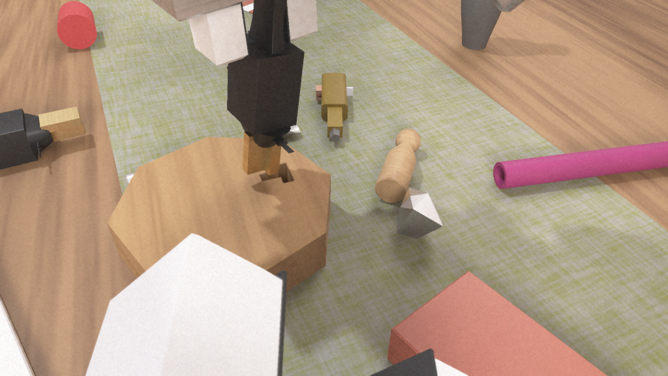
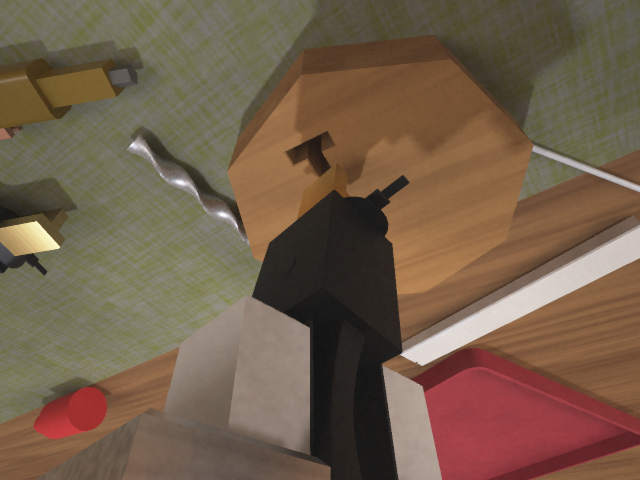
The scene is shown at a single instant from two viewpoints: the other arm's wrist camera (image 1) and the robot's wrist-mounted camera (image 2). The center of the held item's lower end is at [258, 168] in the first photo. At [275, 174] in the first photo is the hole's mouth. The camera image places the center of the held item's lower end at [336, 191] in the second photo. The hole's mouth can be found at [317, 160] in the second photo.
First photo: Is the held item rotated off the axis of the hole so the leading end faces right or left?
Left
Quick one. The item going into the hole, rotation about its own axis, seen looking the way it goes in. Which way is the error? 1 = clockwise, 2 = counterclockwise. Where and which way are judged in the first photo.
2
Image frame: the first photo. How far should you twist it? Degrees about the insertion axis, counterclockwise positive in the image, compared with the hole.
-17
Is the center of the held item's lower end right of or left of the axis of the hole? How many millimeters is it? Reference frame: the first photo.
Left, 7.2 mm
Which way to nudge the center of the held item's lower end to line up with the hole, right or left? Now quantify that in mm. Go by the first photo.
Right, 7.2 mm
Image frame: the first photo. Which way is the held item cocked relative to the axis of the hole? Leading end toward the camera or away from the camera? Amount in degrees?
Toward, 3°
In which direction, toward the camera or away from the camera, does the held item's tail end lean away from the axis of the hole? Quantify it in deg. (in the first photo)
Away, 3°
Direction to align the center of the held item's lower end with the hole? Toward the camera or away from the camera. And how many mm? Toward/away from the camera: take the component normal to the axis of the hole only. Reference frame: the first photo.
Away, 3.2 mm
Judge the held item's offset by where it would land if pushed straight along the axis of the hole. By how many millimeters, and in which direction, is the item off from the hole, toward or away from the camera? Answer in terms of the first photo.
3.2 mm toward the camera
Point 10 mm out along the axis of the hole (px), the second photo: [317, 181]
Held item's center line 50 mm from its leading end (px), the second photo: [319, 326]
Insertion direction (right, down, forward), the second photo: [0.01, -0.68, 0.73]
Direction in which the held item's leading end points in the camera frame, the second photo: [0.09, -0.59, 0.81]
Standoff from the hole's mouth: 6.3 mm
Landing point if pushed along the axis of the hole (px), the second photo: [335, 178]
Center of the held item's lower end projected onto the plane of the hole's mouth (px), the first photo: [259, 180]
